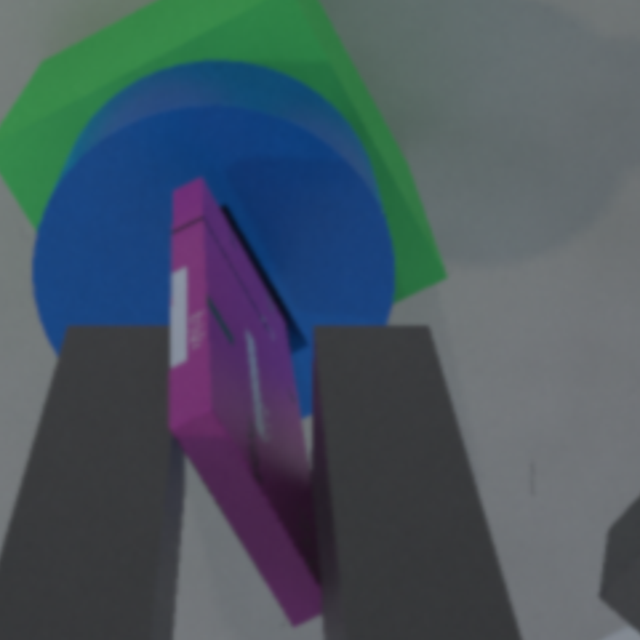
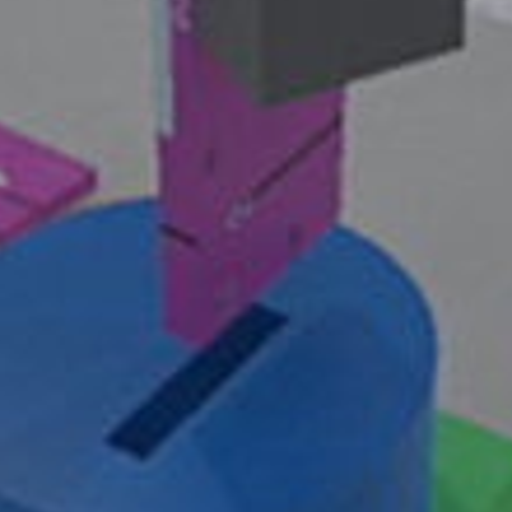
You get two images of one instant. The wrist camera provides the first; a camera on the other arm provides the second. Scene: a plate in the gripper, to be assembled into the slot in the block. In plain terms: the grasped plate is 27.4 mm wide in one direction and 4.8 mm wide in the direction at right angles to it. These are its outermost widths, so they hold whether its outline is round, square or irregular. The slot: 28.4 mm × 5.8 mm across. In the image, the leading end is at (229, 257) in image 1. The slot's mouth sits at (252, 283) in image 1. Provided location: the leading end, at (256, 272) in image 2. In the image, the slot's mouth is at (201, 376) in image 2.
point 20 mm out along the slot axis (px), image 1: (252, 346)
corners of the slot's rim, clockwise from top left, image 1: (194, 219), (226, 203), (309, 345), (278, 360)
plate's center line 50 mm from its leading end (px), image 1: (247, 453)
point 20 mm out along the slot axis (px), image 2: (193, 235)
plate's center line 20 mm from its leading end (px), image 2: (256, 132)
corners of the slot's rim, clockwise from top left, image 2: (100, 441), (251, 300), (292, 317), (144, 461)
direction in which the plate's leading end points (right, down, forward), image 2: [-0.09, 0.77, 0.64]
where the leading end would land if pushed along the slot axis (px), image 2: (257, 334)
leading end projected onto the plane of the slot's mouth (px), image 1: (231, 232)

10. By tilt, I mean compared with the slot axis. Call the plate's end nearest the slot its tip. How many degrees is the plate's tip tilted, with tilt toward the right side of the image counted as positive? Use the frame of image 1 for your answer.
-4°

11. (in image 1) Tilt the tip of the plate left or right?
Right

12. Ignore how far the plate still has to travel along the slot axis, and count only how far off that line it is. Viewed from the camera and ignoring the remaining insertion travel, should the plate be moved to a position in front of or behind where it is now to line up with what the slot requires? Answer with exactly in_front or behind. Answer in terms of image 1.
behind

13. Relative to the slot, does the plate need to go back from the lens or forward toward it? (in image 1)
Back from the lens, 9 mm.

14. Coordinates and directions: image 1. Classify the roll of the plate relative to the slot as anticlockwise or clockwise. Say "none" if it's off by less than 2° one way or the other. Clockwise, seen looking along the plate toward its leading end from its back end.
none

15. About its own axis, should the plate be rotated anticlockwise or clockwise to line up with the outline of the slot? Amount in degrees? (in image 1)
anticlockwise, 1°

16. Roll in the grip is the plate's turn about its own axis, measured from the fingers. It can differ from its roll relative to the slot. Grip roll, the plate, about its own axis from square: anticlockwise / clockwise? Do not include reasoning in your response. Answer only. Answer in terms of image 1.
anticlockwise

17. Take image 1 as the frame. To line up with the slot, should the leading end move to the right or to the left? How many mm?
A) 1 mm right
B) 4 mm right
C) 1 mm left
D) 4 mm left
B

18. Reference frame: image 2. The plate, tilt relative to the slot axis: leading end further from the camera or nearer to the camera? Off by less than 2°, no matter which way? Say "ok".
further

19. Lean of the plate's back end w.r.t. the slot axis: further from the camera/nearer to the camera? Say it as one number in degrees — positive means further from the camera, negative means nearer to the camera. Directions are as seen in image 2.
-3
